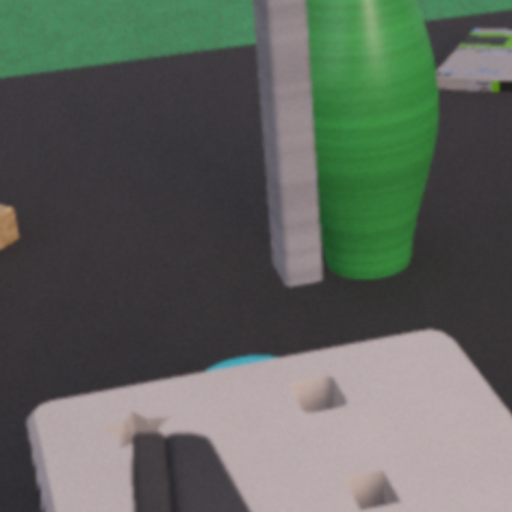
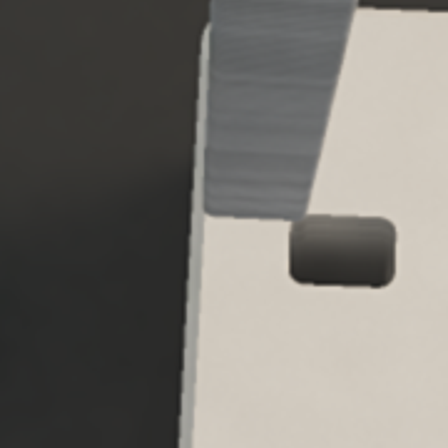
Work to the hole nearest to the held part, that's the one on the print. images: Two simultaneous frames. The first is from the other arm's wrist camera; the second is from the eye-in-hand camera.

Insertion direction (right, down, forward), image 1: [0.09, 0.90, 0.44]
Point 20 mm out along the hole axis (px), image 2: (350, 187)
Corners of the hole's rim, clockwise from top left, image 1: (287, 382), (331, 374), (350, 405), (304, 414)
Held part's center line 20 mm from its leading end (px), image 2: (266, 106)
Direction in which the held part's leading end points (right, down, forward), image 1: [0.08, 0.87, 0.49]
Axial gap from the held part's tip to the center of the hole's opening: 1.84 cm
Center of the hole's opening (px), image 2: (342, 250)
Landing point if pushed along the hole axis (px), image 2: (258, 245)
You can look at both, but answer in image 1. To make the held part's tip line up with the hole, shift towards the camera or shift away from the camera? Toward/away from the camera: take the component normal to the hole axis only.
Towards
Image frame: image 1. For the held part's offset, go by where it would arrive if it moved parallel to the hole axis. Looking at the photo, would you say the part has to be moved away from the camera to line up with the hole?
No
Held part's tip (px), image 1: (297, 270)
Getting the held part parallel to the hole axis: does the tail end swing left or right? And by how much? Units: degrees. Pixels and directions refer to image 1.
0.7 degrees left
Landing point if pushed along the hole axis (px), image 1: (305, 369)
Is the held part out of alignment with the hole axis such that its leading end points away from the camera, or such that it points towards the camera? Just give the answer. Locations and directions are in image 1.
Away
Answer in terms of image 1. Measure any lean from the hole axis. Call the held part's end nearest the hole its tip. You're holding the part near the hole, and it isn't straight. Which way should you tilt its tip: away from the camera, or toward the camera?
toward
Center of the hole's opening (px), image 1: (318, 393)
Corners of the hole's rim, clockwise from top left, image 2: (290, 212), (397, 217), (394, 289), (287, 284)
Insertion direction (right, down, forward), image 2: [-0.03, 0.20, 0.98]
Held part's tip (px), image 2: (255, 186)
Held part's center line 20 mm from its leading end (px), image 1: (289, 157)
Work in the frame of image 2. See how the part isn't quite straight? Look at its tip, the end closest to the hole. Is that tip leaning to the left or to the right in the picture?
Left
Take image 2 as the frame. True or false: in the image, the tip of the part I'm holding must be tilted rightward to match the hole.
True
